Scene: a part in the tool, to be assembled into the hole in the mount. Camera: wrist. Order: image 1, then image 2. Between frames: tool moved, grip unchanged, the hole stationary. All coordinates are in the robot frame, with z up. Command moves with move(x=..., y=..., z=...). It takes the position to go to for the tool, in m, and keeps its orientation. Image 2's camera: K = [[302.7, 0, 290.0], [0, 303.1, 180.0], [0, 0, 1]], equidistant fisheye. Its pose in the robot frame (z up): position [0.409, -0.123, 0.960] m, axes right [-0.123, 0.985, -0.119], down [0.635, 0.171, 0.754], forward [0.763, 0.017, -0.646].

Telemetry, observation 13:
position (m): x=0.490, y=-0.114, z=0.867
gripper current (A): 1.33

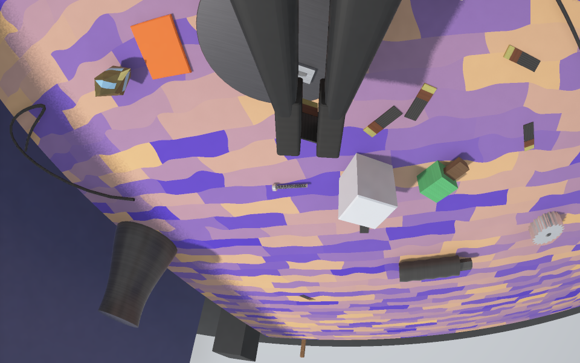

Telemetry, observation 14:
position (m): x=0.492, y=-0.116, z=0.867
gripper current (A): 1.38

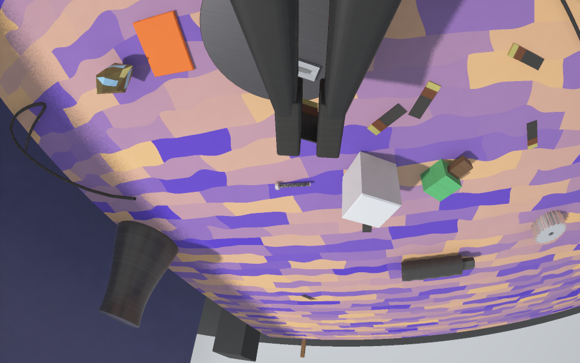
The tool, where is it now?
x=0.492, y=-0.116, z=0.867
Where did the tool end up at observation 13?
x=0.490, y=-0.114, z=0.867
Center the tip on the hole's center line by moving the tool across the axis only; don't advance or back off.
move(x=0.490, y=-0.122, z=0.867)
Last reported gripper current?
1.38 A
